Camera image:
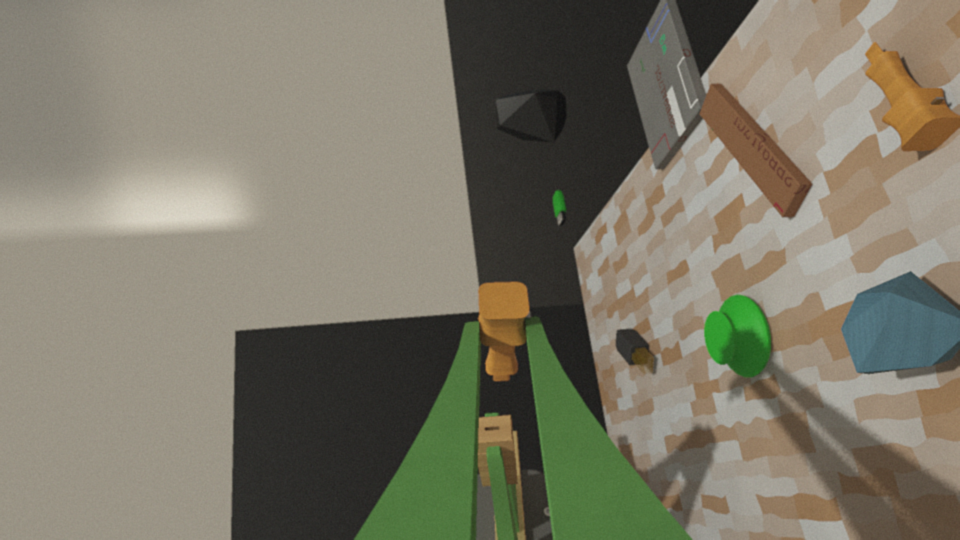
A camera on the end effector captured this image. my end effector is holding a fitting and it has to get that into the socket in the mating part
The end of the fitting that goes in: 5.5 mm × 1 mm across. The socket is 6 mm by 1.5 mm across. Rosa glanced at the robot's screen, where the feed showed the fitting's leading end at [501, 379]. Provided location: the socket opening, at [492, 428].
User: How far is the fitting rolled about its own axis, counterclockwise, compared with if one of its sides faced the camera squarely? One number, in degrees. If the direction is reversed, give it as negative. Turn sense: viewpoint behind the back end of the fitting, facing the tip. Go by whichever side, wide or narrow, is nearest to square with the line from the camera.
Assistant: 4
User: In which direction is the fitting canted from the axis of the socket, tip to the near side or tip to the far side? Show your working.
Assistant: If it were straight, the fitting would be seen about 32° from end-on
It's seen about 34° from end-on
Its back end leans 34 - 32 = 2° to the far side, so its tip points to the near side
=> near side
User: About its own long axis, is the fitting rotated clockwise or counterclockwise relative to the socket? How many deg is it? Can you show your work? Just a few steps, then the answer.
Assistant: Across its tip, its midline runs from [493, 379] to [509, 379]
Matched to the socket, that would run from [493, 379] to [509, 379]
So it's rolled about 0°
=> 0°
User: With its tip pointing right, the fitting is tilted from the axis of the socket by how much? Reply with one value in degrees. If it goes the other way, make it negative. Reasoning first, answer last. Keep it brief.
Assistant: Tip at [501, 379]
30 mm back along its center line: [502, 323]
If it were straight, that would be at [494, 327]
The difference has a component of 8.3 px right
At about 3.23 px/mm, that's 8.3 / 3.23 = 2.6 mm
Its back end leans asin(2.6 / 30) = 5° that way, so its tip points left
=> -5
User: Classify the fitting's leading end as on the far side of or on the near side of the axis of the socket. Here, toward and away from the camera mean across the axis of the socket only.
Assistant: far side
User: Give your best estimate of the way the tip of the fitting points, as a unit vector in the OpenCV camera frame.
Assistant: [0.01, 0.71, 0.70]
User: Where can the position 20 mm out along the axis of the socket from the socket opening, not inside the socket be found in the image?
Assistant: [487, 401]
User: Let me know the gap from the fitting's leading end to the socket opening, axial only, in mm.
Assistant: 29.9
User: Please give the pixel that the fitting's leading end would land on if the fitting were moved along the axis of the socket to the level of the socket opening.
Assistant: [506, 421]
